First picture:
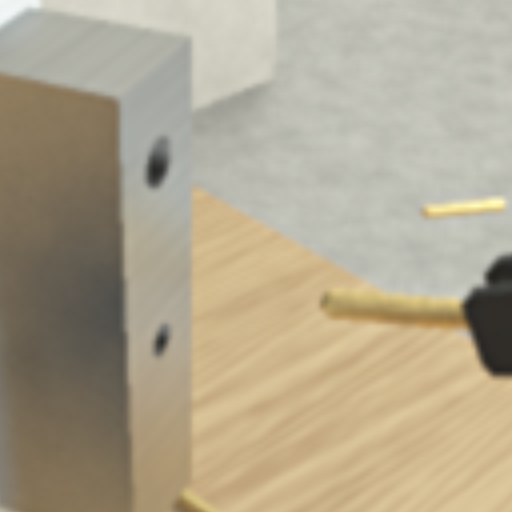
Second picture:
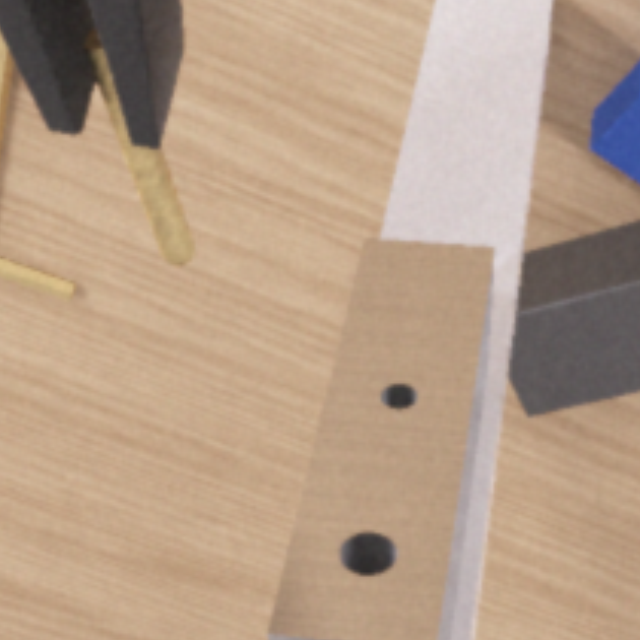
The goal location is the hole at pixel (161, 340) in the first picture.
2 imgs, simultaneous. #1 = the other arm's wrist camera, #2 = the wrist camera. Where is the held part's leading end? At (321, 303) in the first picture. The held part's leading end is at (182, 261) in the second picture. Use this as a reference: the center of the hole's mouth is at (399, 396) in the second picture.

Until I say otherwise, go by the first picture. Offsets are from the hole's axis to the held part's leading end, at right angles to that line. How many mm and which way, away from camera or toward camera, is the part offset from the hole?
28.0 mm away from the camera.

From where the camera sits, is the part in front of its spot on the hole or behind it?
behind

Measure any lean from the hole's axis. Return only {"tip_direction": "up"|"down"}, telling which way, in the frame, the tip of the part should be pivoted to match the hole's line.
{"tip_direction": "up"}

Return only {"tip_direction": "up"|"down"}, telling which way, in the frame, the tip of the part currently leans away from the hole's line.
{"tip_direction": "down"}

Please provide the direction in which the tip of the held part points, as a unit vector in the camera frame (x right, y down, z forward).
[-0.95, -0.06, 0.32]

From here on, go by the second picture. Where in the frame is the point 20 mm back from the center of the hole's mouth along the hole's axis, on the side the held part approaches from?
(398, 267)

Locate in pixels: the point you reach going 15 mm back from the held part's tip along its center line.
(148, 165)

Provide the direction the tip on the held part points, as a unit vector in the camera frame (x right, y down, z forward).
[0.19, 0.59, 0.79]

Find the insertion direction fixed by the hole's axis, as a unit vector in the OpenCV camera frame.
[0.04, 0.66, 0.75]

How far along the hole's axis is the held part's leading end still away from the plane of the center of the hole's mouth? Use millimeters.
11.6 mm

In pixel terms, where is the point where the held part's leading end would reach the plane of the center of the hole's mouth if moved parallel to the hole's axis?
(192, 332)

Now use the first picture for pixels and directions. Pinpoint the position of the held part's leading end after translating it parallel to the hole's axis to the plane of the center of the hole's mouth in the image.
(248, 284)
